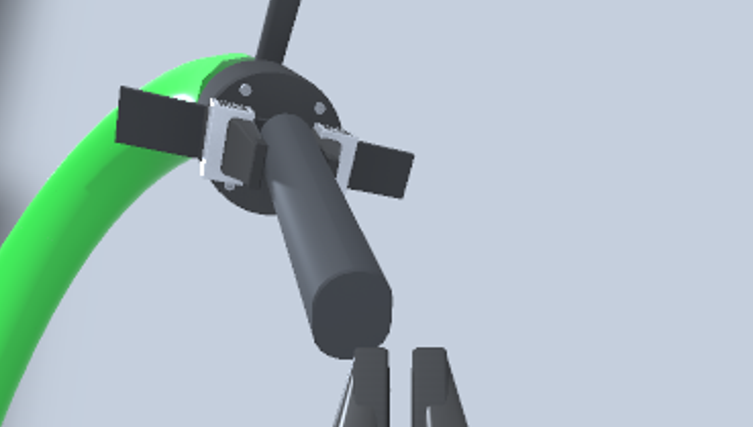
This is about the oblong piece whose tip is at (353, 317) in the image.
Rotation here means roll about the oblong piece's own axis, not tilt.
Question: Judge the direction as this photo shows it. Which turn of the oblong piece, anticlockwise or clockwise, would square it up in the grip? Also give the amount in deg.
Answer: 15 degrees clockwise

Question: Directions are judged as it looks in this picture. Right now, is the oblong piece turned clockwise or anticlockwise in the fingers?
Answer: Anticlockwise

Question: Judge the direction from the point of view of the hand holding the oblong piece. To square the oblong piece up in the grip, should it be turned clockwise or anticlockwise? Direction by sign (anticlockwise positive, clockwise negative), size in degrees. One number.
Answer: 15
